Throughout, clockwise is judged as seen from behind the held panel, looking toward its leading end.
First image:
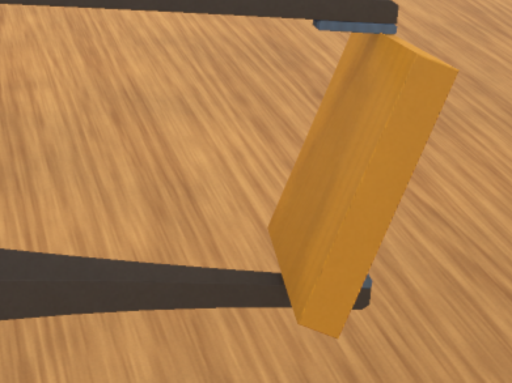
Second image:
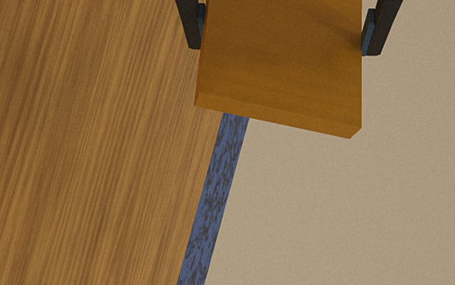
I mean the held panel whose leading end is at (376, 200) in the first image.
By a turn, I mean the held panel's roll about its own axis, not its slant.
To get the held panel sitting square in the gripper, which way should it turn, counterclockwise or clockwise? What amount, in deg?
clockwise, 18°
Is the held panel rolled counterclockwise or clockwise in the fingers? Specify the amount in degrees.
counterclockwise, 18°
